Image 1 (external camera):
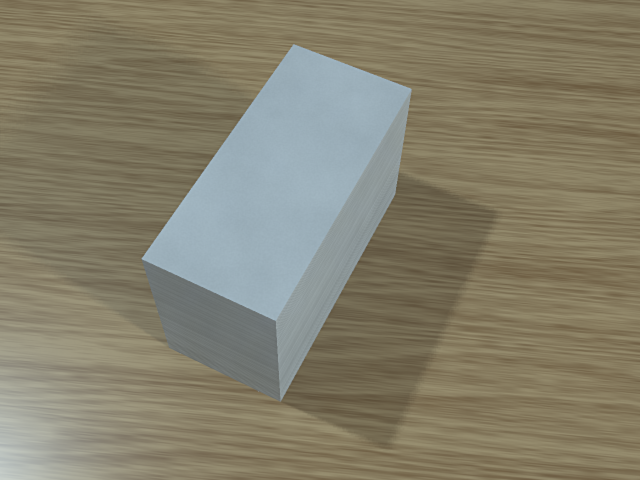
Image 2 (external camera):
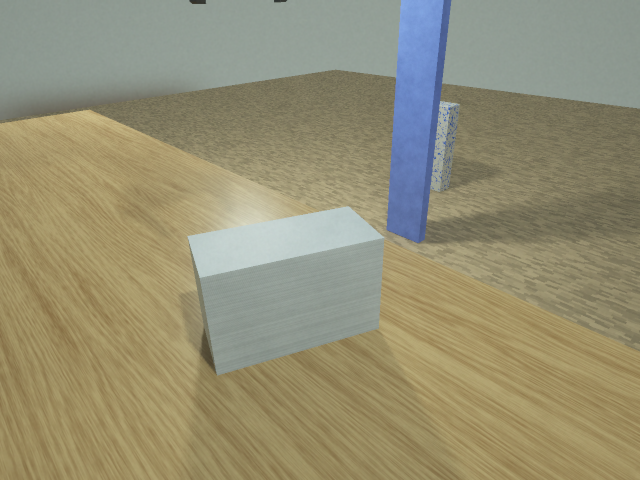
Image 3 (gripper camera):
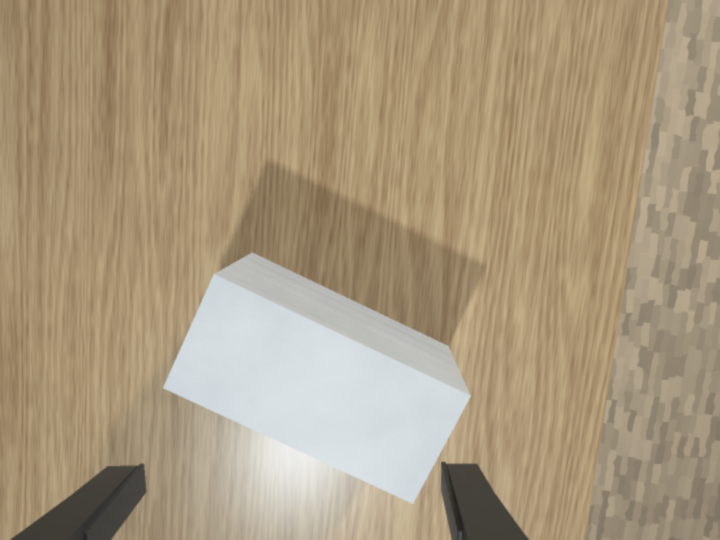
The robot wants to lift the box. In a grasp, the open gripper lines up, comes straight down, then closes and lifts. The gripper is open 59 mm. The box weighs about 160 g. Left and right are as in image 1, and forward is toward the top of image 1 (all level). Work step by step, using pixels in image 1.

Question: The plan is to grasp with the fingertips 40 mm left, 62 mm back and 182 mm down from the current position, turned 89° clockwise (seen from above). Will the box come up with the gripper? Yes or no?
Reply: Open fingertips: [203, 365] and [348, 363]
Their height above the table: 48 mm
Way in: clear.
The fingers overlap it by 34 mm from their tips.
They only catch its edge, so the first finger pushes it aside.
Answer: No
